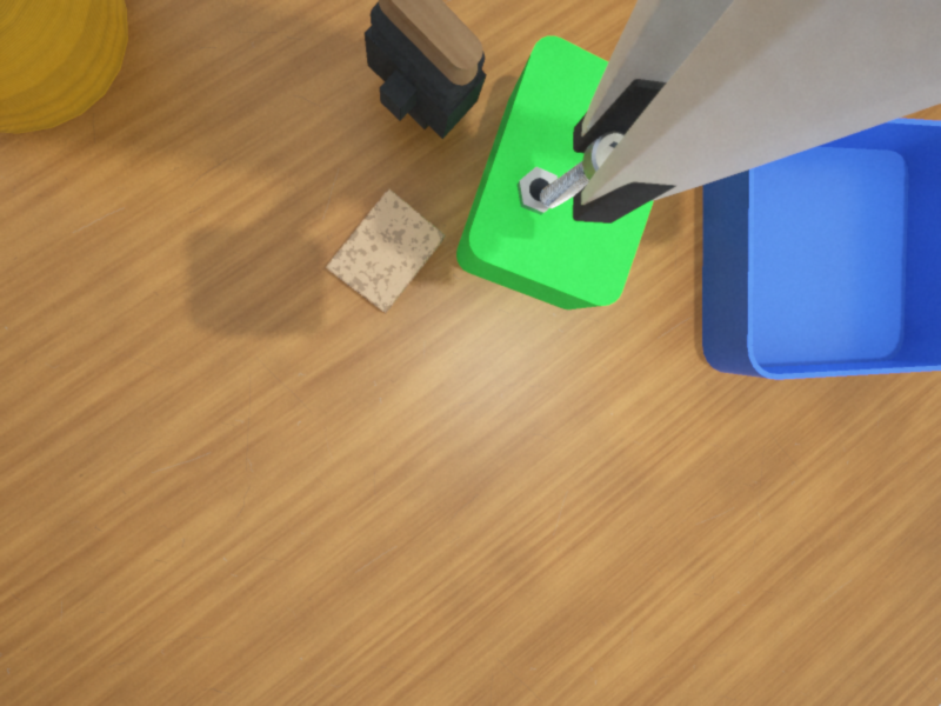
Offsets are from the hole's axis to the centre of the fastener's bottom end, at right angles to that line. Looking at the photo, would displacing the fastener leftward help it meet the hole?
Yes

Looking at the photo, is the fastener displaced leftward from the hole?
No

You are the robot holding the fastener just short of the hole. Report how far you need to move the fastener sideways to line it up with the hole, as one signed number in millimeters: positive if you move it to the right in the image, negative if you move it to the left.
-3 mm

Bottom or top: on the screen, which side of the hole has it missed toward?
bottom

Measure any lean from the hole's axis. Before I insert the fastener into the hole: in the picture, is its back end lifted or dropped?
Dropped
